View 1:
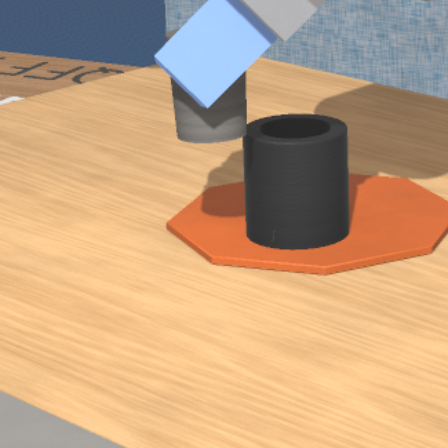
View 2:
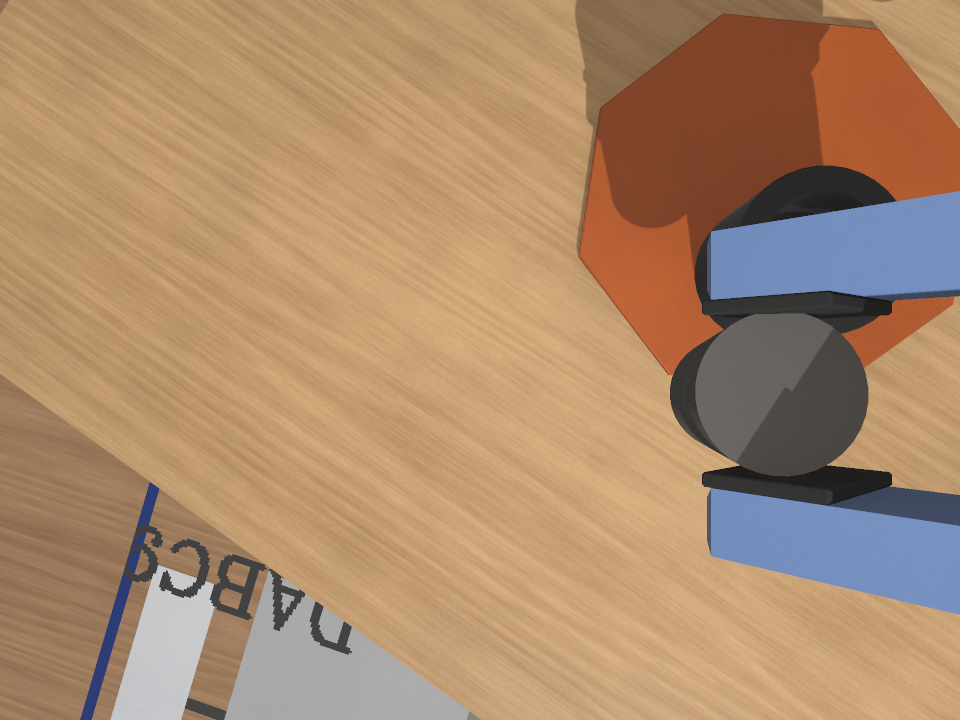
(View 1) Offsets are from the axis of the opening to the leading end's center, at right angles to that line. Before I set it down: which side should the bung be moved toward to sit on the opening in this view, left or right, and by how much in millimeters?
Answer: Right, 28 millimeters
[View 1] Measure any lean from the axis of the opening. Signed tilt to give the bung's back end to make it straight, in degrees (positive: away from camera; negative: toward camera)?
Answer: -3°
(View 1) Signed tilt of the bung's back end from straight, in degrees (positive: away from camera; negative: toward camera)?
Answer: +3°
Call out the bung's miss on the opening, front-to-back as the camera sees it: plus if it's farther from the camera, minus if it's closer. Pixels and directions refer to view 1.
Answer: -25 mm
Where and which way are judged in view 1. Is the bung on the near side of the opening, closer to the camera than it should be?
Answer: Yes
